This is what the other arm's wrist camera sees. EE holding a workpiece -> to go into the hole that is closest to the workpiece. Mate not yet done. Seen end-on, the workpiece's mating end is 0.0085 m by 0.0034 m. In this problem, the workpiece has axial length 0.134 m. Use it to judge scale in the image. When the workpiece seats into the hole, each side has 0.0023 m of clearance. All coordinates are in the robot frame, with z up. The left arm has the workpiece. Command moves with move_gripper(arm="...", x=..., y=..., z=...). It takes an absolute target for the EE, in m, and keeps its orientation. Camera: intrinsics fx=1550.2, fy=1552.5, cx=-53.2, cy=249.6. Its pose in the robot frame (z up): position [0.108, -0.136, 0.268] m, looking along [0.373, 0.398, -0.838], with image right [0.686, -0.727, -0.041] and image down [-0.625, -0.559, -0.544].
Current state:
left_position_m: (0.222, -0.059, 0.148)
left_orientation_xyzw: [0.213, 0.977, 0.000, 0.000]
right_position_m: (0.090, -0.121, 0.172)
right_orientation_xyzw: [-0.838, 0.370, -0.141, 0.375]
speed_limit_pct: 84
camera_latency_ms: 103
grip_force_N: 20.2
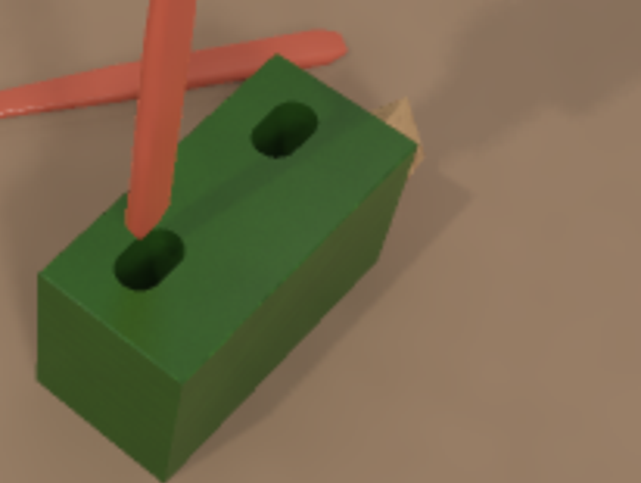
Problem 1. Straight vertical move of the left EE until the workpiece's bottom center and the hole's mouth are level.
move_gripper(arm="left", x=0.222, y=-0.059, z=0.142)
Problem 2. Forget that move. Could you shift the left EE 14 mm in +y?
move_gripper(arm="left", x=0.222, y=-0.045, z=0.148)
